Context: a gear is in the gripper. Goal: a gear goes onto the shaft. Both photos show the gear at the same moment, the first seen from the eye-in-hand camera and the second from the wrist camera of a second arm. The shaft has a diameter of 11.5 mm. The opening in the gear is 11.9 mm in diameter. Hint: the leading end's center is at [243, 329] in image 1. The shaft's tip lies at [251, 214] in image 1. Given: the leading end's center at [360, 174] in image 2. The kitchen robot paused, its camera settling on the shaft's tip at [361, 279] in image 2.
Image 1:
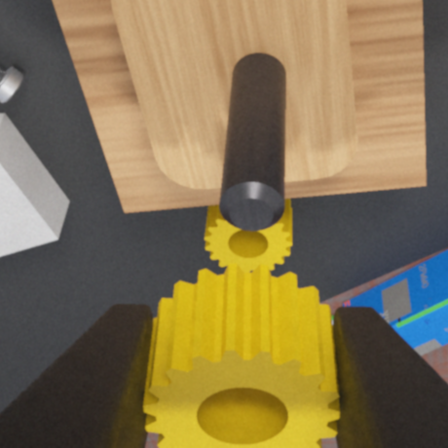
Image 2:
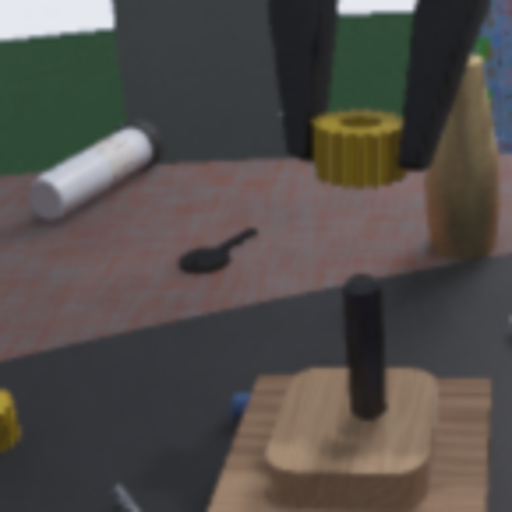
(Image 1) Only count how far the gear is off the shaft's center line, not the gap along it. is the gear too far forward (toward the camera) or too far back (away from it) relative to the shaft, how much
too far forward, 5.1 mm
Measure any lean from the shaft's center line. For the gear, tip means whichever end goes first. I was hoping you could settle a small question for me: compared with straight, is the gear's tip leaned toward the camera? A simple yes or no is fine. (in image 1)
No
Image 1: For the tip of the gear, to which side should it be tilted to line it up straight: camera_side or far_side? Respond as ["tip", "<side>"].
["tip", "camera_side"]
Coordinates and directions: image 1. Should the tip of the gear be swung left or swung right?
It should be swung right.
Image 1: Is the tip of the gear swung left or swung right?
It's swung left.
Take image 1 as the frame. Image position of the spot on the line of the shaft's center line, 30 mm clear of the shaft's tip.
[243, 351]
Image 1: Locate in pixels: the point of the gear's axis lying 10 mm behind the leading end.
[243, 384]
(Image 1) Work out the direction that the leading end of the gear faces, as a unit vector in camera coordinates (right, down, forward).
[-0.01, -0.63, 0.77]
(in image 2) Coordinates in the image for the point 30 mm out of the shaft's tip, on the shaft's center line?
[355, 181]
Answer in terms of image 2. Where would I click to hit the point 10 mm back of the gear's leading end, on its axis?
[360, 140]
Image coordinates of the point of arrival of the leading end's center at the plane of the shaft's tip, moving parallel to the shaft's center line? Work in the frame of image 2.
[366, 271]
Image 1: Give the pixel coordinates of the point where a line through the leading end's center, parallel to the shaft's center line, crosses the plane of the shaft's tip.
[251, 192]
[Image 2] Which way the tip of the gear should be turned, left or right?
It should be turned to the right.
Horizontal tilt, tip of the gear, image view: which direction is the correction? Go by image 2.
Right
